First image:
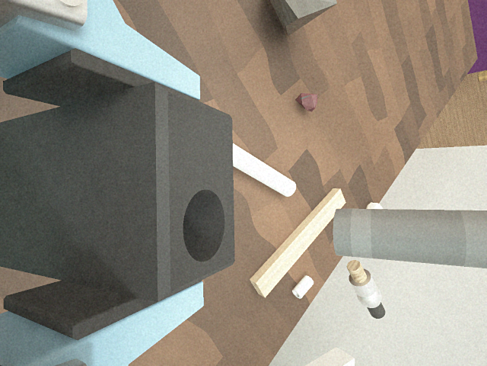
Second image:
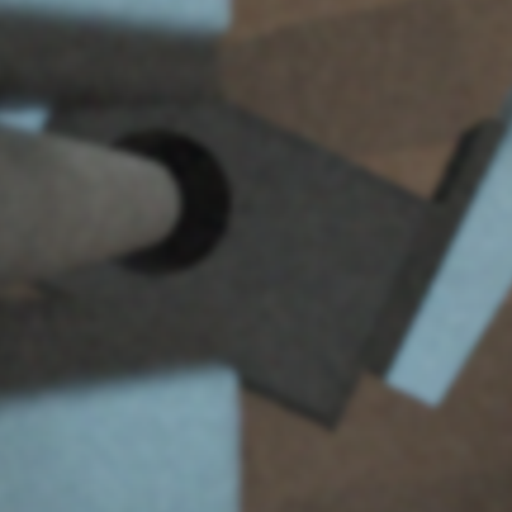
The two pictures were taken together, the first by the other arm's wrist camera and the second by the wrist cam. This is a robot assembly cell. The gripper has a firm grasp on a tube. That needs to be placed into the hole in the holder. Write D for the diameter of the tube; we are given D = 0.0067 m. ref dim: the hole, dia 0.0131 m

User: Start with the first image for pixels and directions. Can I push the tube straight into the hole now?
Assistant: Yes. It's lined up and straight, so push it straight in.

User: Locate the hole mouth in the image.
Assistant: (206, 225)

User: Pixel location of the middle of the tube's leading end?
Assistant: (337, 231)

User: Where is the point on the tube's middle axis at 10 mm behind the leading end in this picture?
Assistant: (417, 235)

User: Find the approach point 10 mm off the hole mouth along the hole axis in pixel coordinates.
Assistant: (255, 227)

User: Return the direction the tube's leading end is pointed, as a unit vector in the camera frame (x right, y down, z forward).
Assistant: [-0.89, 0.03, 0.46]

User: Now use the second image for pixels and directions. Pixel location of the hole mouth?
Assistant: (157, 202)

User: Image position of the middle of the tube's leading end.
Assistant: (132, 203)

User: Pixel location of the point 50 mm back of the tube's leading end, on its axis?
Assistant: (32, 204)

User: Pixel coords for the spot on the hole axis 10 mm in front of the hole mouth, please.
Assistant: (147, 202)

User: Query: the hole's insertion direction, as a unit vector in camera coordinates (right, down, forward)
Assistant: [-0.11, 0.00, 0.99]

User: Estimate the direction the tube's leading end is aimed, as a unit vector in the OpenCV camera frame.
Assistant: [-0.11, 0.00, 0.99]

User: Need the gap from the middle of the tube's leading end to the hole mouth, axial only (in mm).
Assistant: 23.1 mm

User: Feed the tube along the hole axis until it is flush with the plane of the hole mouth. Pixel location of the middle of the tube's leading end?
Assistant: (157, 202)

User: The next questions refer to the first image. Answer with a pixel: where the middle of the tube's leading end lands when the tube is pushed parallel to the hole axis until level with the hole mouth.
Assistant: (206, 225)
